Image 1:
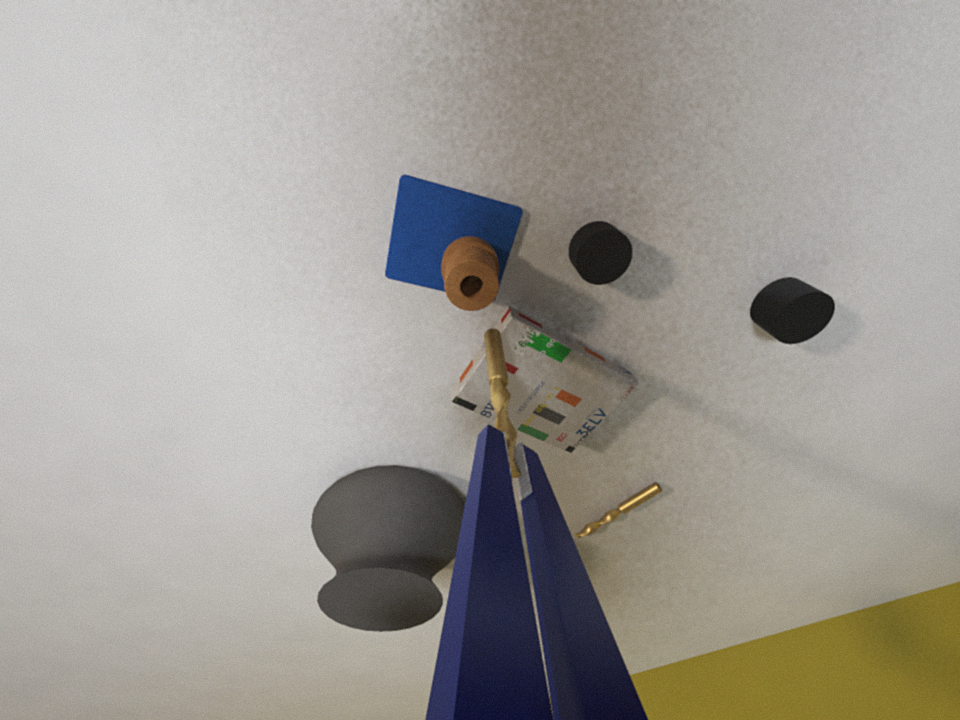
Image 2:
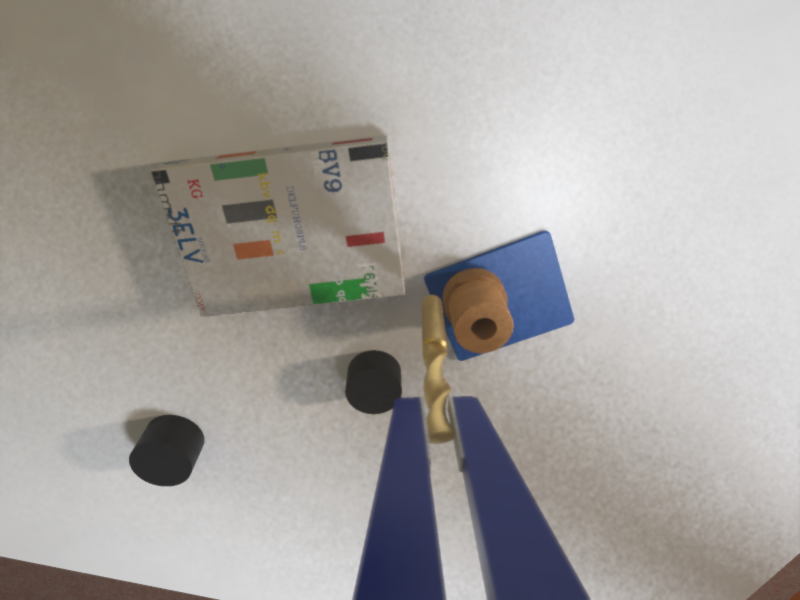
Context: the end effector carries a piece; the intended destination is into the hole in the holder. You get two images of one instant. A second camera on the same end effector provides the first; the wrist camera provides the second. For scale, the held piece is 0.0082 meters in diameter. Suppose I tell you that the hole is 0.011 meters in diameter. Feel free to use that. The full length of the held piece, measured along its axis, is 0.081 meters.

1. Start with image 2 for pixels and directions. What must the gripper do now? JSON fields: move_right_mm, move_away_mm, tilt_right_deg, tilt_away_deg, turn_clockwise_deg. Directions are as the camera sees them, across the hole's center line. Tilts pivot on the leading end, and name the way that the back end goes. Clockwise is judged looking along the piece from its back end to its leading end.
{"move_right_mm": 18.2, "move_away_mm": 18.7, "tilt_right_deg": 2, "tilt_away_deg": 4, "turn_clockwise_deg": 0}
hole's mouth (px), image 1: [471, 286]
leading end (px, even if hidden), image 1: [492, 334]
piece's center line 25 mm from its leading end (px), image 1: [496, 366]
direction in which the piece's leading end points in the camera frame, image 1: [-0.05, -0.61, 0.79]
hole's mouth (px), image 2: [483, 329]
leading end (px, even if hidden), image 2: [431, 303]
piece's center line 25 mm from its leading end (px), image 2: [433, 333]
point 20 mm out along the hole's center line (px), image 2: [492, 356]
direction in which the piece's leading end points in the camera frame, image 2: [0.03, -0.41, 0.91]
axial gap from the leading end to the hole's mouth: 1.7 mm
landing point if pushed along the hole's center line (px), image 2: [431, 301]
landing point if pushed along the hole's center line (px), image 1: [492, 332]
